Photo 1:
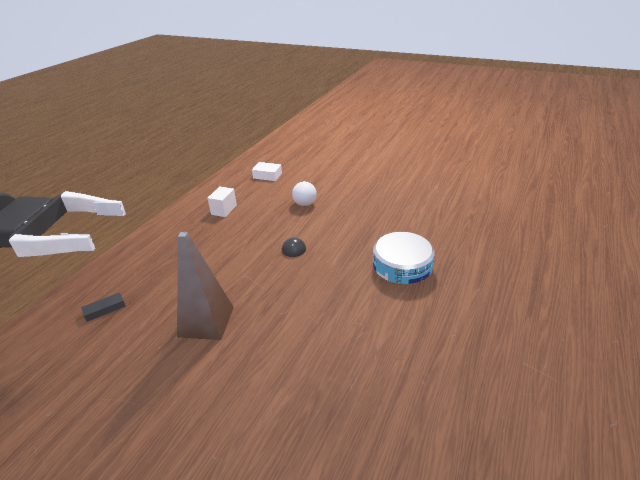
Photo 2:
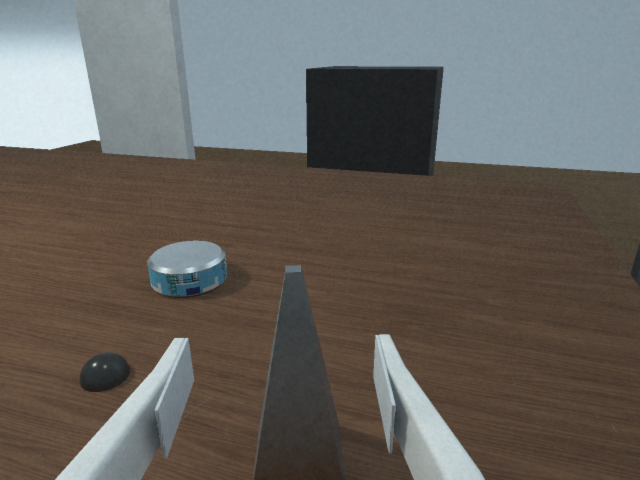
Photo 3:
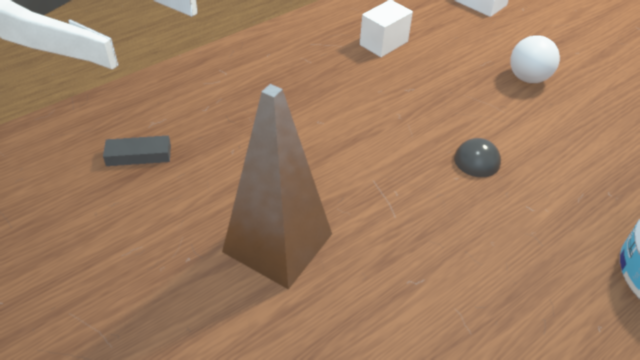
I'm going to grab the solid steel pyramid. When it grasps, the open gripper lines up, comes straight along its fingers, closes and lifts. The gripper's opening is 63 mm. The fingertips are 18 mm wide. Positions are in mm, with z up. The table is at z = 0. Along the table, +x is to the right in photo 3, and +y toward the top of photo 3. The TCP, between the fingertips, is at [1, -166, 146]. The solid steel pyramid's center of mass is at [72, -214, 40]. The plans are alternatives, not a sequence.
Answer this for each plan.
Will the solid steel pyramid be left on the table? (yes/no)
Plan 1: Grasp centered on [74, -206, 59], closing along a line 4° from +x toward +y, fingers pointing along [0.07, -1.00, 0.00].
yes
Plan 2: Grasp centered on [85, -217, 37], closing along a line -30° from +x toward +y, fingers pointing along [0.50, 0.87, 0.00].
yes
